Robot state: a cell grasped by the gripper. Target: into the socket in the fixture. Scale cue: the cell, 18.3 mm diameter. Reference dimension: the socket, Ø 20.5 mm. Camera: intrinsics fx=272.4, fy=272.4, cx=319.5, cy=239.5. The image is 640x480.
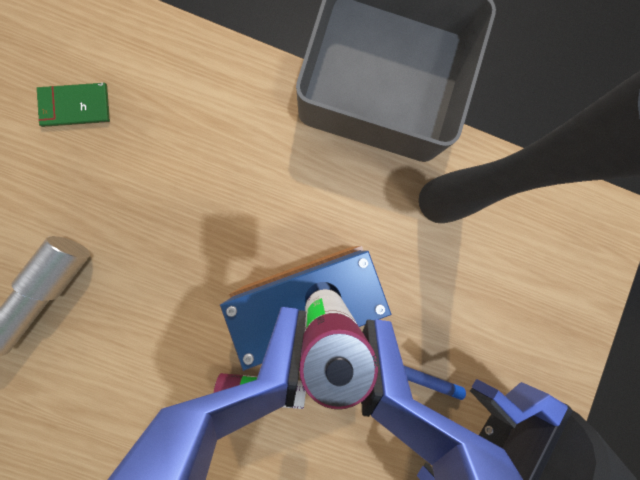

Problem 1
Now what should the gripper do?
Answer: It's lined up and straight, so push it straight in.
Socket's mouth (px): [323, 300]
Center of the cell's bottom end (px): [324, 309]
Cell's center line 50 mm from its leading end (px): [333, 347]
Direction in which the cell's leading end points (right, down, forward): [-0.03, 0.04, 1.00]
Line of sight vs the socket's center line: 11.1°
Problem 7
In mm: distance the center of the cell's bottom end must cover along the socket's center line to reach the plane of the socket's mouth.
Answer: Unclear from nearly end-on: probably 11 to 27 mm. A look from the side would help.
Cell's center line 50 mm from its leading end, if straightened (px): [334, 347]
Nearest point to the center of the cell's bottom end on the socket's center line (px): [325, 309]
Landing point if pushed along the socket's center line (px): [322, 300]
